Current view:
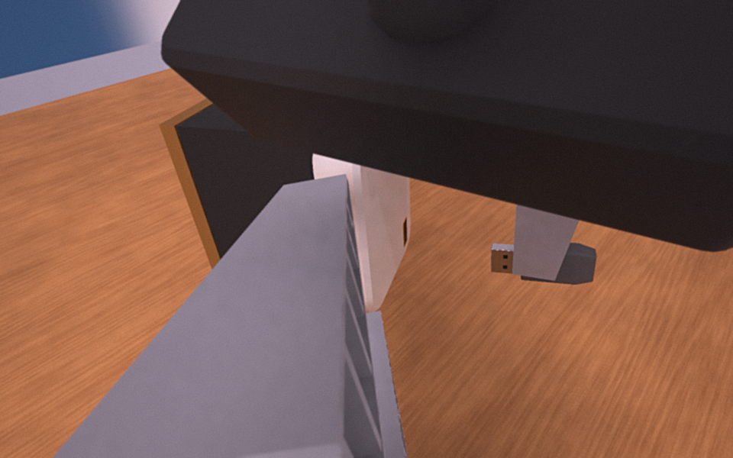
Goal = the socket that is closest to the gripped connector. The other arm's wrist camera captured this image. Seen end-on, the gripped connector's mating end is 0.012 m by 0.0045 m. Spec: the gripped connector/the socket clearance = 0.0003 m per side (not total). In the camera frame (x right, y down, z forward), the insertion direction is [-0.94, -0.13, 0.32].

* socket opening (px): (405, 232)
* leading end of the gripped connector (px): (491, 257)
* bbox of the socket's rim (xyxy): [403, 217, 407, 246]
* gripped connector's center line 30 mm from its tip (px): (569, 263)
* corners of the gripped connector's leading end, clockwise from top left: (492, 243), (491, 266), (490, 272), (491, 249)
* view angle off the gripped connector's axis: 85.9 degrees
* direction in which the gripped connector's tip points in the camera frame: [-0.94, -0.05, 0.34]
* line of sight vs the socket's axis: 76.5 degrees
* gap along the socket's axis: 39.1 mm
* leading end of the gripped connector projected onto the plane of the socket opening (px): (402, 244)

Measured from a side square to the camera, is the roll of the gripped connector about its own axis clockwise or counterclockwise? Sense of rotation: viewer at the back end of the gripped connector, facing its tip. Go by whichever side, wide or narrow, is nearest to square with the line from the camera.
counterclockwise

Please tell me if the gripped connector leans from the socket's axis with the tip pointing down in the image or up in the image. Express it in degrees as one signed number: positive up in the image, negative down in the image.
-4.4

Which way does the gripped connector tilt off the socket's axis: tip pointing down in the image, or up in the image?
down

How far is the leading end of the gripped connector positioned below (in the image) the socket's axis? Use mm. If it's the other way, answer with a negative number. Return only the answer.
5.6
